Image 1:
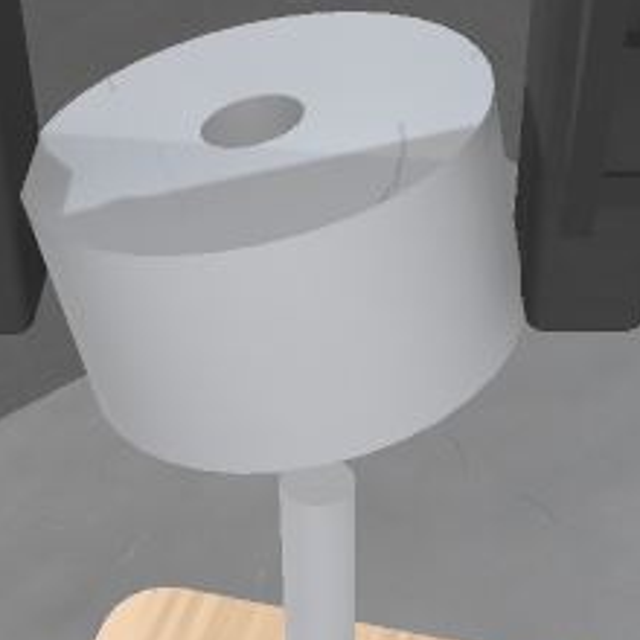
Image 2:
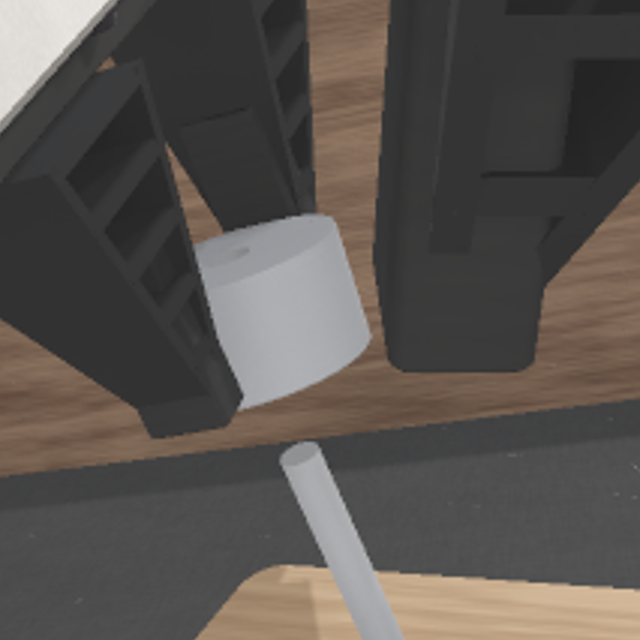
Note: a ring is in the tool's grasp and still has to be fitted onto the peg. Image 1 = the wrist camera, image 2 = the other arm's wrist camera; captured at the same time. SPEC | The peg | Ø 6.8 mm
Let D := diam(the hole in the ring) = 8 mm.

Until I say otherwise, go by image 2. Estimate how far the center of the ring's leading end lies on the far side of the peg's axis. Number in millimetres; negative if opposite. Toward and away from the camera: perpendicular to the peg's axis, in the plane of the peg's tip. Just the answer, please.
0.6
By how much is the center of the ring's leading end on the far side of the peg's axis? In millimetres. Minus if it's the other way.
0.6
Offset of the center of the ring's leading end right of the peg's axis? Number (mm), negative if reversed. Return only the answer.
0.3
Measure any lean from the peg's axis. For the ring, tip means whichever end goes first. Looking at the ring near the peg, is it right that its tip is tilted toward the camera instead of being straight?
Yes
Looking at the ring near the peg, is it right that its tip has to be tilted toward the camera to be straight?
No
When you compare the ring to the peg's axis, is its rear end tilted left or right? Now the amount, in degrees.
5.7° right
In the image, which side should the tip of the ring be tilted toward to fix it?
Right
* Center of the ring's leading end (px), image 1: x=306, y=331
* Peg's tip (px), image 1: x=317, y=480
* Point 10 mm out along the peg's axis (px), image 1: x=315, y=391
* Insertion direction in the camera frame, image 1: [0.01, 0.78, 0.63]
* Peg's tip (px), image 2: x=299, y=453
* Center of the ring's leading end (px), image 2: x=263, y=370
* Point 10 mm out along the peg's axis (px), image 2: x=276, y=404
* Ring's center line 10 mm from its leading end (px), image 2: x=244, y=312
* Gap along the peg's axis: 16.3 mm
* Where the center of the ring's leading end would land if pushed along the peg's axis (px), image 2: x=300, y=451
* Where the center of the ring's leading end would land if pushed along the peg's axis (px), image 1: x=310, y=480
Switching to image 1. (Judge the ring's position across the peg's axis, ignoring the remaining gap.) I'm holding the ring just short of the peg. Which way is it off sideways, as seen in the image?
Left.
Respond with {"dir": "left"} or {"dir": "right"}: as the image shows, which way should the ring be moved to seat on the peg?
{"dir": "right"}
